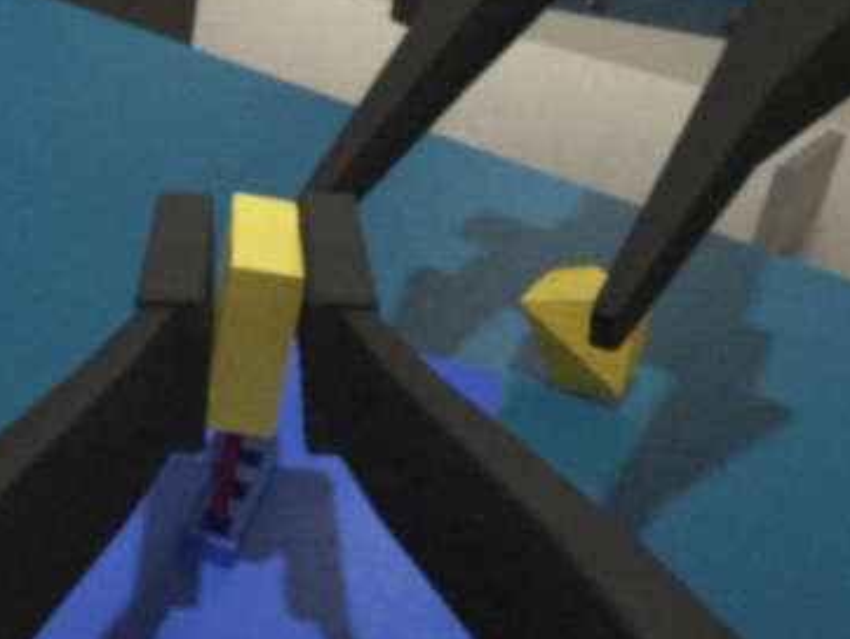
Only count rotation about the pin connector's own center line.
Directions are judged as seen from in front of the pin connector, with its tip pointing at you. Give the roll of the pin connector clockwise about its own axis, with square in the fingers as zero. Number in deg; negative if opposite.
0
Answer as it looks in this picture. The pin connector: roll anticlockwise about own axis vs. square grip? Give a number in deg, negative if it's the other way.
0
